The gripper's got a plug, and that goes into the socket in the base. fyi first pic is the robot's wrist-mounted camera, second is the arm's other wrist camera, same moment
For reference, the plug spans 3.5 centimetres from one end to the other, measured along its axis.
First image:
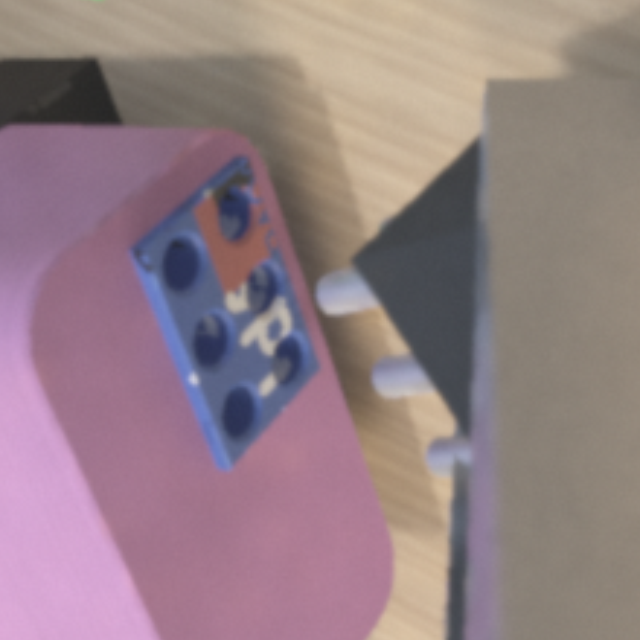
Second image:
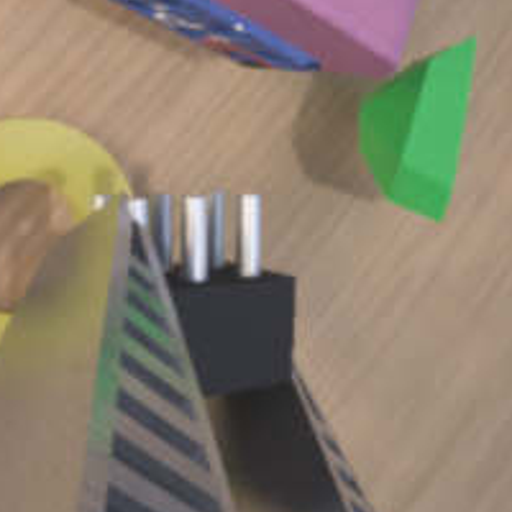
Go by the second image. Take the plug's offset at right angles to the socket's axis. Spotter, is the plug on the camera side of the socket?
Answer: Yes
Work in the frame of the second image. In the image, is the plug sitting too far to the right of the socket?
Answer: Yes
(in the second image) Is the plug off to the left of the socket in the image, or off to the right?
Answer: It's off to the right.
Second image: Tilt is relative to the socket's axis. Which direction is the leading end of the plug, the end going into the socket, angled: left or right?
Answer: left
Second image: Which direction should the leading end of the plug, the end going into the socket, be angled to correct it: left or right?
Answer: right
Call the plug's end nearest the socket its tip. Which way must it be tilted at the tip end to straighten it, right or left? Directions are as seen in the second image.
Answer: right
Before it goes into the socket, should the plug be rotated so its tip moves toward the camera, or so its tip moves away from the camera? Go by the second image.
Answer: It should be rotated so its tip moves away from the camera.
